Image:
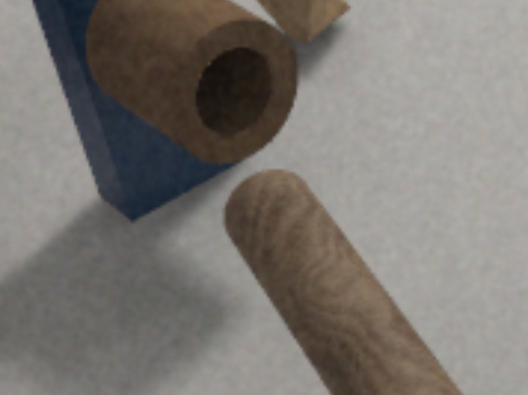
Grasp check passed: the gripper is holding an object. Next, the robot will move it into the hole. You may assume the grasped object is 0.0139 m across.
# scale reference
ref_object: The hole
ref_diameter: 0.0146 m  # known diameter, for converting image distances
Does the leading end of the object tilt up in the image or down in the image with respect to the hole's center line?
up
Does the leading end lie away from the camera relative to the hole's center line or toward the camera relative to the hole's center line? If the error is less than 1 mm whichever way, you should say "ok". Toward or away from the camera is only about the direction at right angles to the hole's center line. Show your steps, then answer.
Leading end at (268, 211), hole at (236, 93)
Gap along the axis ≈ 28.1 mm
Pushed straight in, it lands at (165, 138)
Its miss has a component of 35.5 px toward the camera
Scale that way ≈ 5.01 px/mm
Offset = 35.5 / 5.01 = 7.1 mm
Answer: toward
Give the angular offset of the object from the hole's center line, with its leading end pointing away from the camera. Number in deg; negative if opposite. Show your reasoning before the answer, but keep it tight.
Leading end at (268, 211)
30 mm back along its center line: (345, 322)
If it were straight, that would be at (395, 301)
The difference has a component of 24.5 px toward the camera
At about 4.87 px/mm, that's 24.5 / 4.87 = 5.0 mm
Its back end leans asin(5.0 / 30) = 10° that way, so its leading end points away from the camera
Answer: 10
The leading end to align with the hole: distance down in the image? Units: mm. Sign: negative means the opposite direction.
-12.3
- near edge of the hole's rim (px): (206, 71)
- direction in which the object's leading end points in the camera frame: [-0.45, -0.62, 0.65]
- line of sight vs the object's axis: 36 degrees
